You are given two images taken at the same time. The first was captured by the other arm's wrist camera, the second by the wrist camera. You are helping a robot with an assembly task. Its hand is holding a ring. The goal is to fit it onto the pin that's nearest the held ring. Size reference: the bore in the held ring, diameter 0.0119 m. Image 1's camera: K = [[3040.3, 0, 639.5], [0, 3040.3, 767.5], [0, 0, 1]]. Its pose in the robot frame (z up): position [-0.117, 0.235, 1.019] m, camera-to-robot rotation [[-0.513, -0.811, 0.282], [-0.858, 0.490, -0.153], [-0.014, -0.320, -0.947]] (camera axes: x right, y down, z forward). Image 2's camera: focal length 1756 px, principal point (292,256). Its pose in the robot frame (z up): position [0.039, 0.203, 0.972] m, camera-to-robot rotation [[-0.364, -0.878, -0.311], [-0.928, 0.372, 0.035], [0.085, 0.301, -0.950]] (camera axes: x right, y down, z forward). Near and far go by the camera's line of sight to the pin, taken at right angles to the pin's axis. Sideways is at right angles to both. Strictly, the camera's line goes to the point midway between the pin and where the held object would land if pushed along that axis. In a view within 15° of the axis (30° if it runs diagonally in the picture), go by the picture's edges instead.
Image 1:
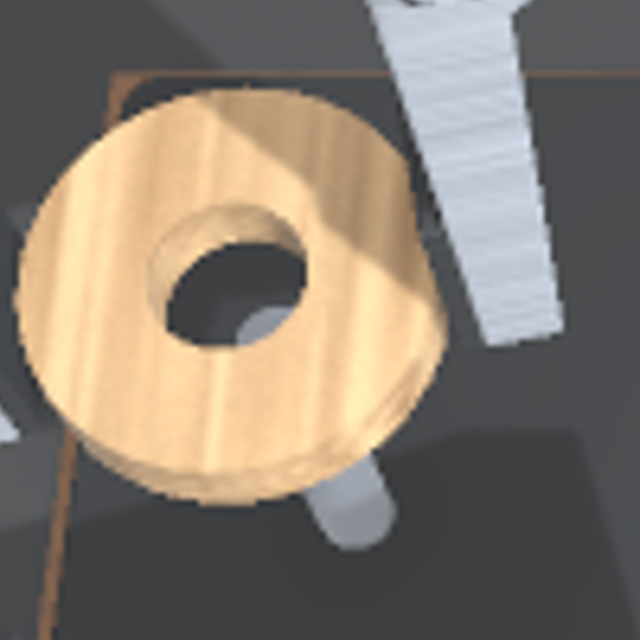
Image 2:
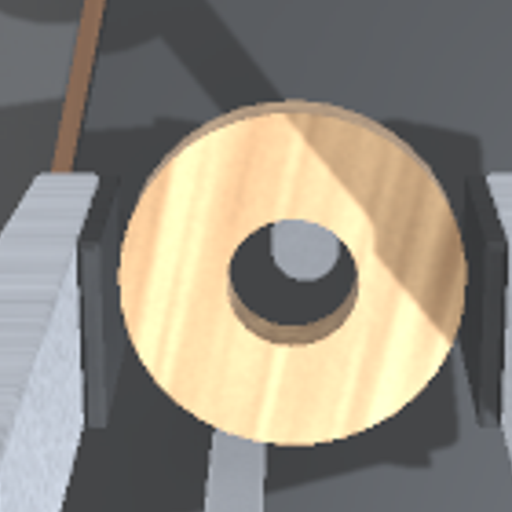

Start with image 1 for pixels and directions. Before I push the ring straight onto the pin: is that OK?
Yes. It's lined up and straight, so guide it straight on.
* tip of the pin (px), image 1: (276,343)
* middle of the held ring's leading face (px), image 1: (244,312)
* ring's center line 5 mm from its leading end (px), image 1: (228,279)
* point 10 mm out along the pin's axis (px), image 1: (246,280)
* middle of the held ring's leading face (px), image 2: (292,265)
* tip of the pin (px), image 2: (305,248)
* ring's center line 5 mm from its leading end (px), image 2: (292,281)
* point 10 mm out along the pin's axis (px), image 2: (306,279)
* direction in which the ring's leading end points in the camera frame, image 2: [0.00, -0.28, 0.96]
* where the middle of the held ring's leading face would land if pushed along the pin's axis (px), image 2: (292,248)
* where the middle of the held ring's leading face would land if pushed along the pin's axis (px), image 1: (260,346)
